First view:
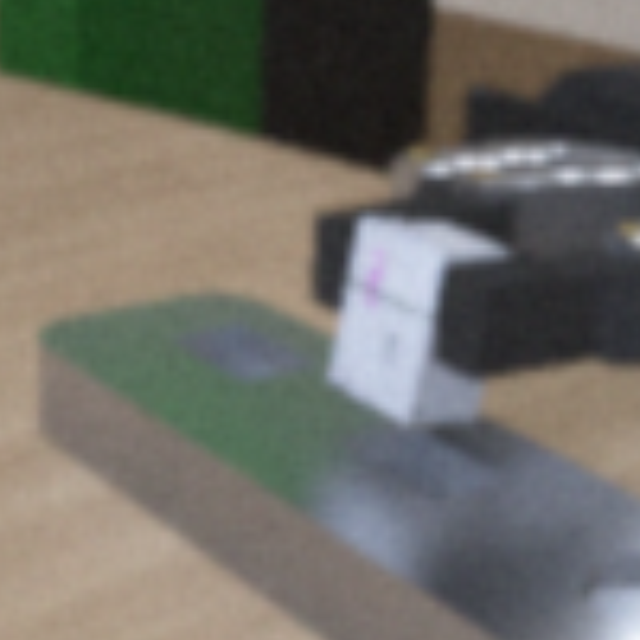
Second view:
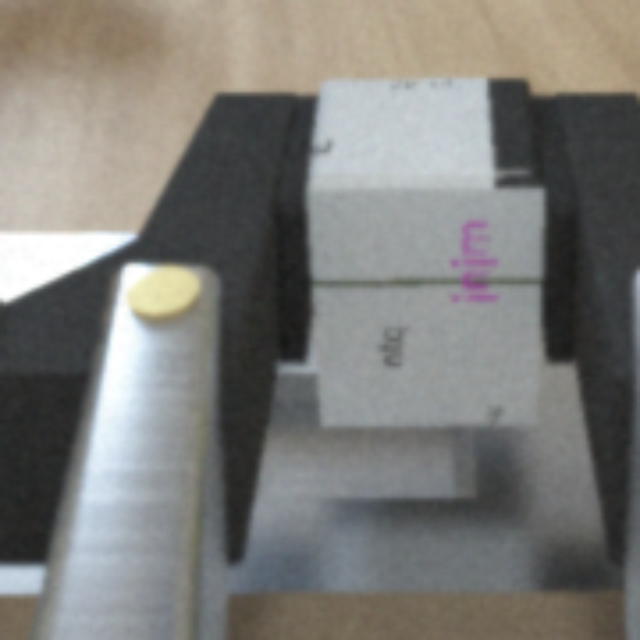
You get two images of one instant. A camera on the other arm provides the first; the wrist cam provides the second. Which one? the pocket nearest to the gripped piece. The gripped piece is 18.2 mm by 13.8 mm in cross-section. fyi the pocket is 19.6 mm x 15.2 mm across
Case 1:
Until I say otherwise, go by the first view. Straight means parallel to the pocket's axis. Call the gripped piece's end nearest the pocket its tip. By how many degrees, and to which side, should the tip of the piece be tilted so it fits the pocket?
7° to the right

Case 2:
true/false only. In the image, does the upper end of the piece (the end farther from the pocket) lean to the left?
false

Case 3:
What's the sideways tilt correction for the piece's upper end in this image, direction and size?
Left, 7°

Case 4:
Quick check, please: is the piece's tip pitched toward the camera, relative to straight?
Yes

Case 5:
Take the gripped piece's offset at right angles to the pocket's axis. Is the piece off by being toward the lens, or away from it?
Away from the lens, 5.8 mm.

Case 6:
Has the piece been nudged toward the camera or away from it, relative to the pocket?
Away from it

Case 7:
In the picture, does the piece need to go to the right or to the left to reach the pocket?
It needs to go to the right.

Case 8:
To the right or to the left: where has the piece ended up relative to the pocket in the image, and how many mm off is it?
To the left, 5.0 mm
